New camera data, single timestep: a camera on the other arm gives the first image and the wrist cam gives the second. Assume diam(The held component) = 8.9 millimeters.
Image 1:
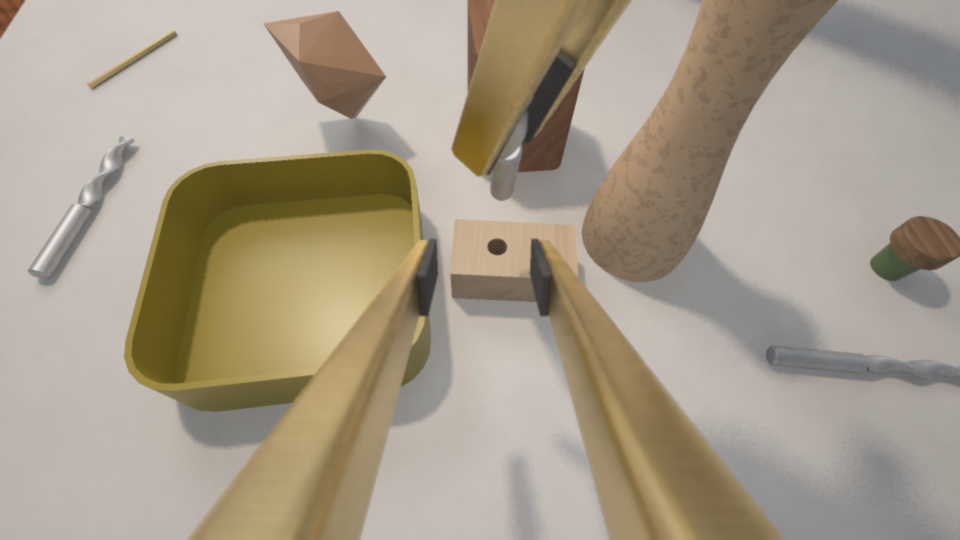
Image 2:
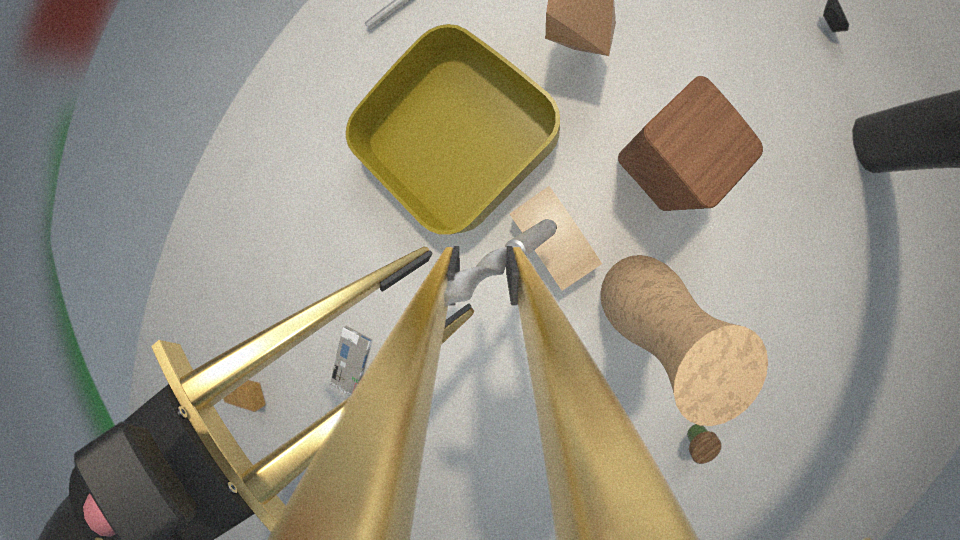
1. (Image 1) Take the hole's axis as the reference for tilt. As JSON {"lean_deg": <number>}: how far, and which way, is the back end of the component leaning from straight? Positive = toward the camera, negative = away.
{"lean_deg": 21.9}
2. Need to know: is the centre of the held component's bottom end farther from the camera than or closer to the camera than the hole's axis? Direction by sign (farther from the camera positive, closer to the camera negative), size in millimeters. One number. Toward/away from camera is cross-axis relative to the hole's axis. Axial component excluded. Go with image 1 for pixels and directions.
0.3
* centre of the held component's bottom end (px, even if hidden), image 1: (501, 190)
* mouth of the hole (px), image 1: (497, 246)
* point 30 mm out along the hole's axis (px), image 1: (501, 205)
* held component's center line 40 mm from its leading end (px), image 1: (507, 148)
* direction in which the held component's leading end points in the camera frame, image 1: [0.00, 0.14, 0.99]
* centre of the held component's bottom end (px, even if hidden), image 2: (548, 227)
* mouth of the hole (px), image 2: (549, 227)
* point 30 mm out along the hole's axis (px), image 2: (548, 228)
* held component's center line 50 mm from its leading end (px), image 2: (502, 259)
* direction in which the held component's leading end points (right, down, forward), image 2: [0.49, -0.33, 0.81]
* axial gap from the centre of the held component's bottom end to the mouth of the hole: 39.1 mm
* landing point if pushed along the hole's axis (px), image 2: (549, 226)
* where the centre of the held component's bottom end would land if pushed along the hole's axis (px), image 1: (496, 246)
